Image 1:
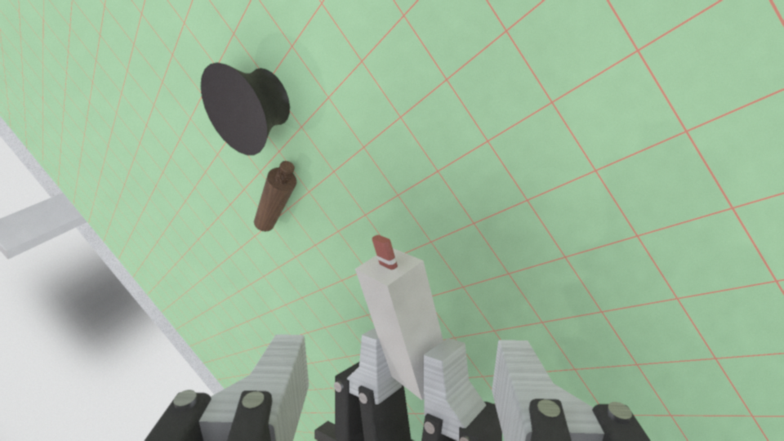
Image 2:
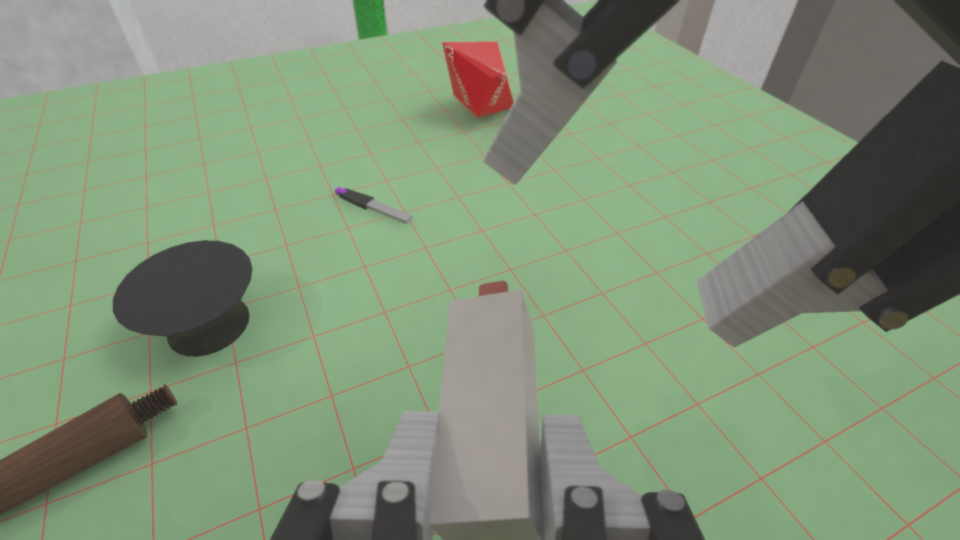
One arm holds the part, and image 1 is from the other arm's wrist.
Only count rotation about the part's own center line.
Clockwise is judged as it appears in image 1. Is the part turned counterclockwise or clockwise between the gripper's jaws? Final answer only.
Clockwise
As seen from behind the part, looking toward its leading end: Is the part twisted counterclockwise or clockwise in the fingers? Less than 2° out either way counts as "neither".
Counterclockwise
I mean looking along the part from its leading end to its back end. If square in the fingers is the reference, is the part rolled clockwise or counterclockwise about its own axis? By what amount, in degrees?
Clockwise, 15°
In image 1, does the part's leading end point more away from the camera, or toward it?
Toward
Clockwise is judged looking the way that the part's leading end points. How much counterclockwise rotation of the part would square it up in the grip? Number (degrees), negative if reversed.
-15
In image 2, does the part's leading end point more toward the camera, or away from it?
Away
